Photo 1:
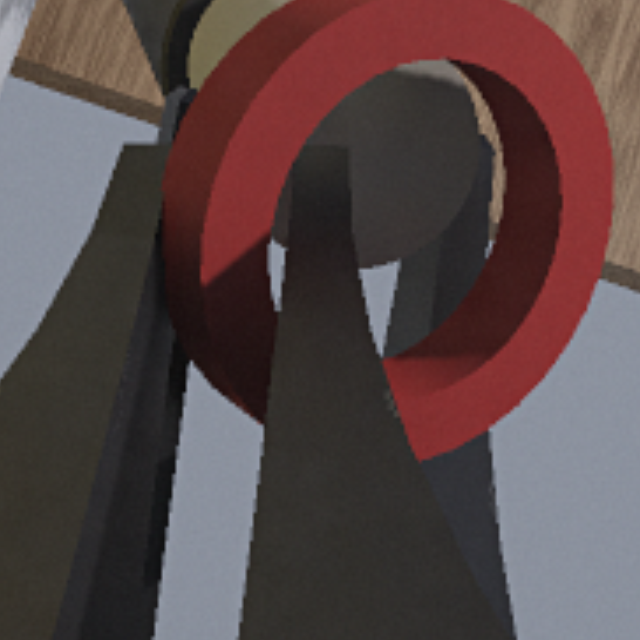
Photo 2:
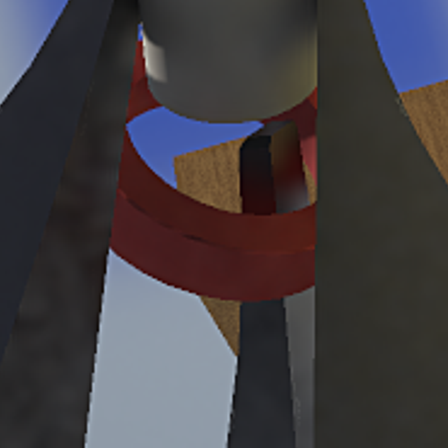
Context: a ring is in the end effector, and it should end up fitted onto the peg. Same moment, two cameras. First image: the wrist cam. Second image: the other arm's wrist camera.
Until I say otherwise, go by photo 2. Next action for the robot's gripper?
Tilt the ring's rear end 20.1 degrees right and 4.6 degrees toward the camera, pivoting on its leading end. Shift the ring 3.1 mm away from the camera. Then slide it straight on.
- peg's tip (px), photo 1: (359, 148)
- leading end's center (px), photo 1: (369, 207)
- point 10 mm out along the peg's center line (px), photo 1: (384, 177)
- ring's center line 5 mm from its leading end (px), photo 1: (405, 223)
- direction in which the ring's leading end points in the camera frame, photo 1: [-0.55, -0.21, 0.81]
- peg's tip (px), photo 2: (235, 69)
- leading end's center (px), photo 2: (234, 131)
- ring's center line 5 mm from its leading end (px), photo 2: (222, 162)
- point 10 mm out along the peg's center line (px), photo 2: (240, 139)
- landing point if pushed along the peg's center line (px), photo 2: (231, 86)
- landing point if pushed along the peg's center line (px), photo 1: (354, 187)
